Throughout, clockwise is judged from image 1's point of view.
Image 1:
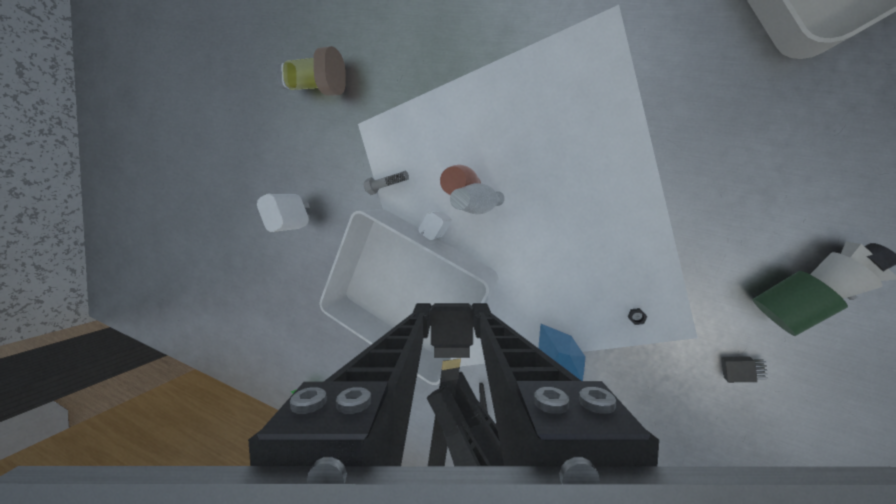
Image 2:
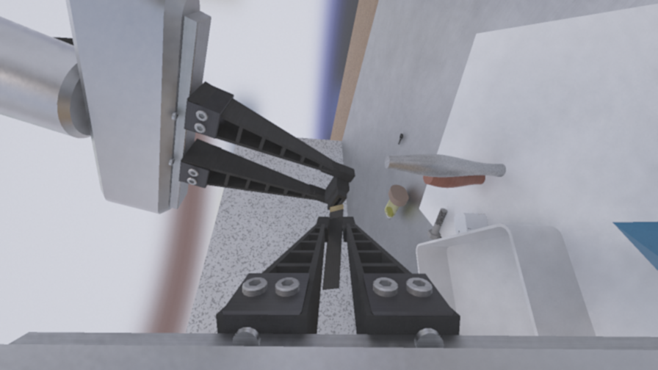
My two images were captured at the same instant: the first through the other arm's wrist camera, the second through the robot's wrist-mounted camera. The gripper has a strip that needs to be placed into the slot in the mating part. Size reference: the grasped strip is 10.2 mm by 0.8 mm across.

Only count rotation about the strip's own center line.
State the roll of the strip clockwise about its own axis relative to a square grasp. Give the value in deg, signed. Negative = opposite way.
27
